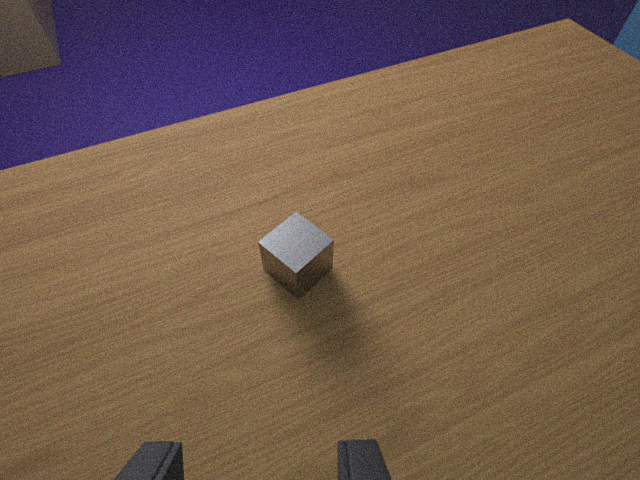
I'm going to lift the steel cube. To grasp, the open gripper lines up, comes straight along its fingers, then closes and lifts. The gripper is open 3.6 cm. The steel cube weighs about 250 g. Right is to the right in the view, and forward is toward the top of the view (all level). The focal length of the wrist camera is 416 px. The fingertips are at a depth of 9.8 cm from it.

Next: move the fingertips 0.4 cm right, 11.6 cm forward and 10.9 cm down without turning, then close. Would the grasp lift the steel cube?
No

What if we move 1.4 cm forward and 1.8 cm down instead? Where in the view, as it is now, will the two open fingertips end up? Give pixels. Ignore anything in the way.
(210, 422) and (334, 420)
